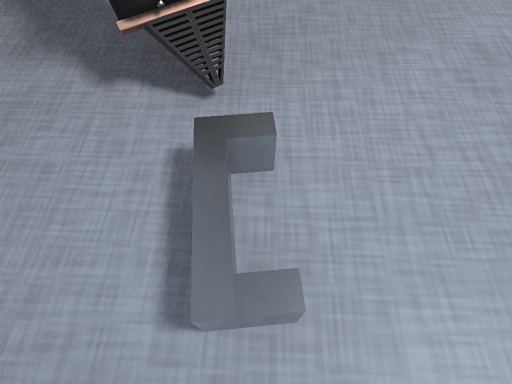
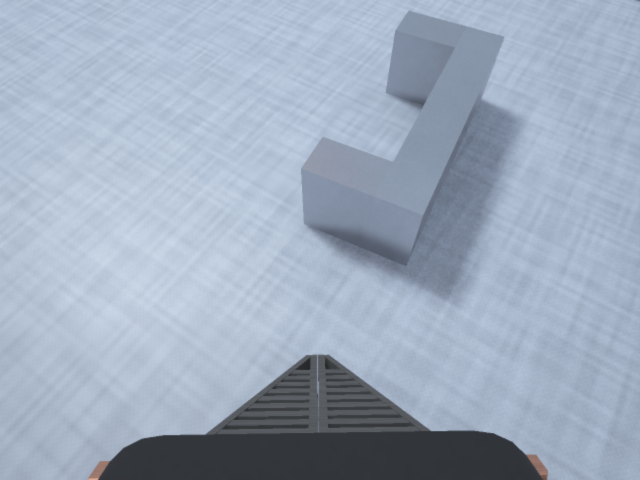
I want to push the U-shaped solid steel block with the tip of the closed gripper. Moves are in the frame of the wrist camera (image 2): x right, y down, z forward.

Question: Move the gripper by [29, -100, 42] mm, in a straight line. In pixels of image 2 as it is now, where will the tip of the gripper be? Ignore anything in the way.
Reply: [387, 99]

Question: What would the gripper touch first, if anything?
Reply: The U-shaped solid steel block
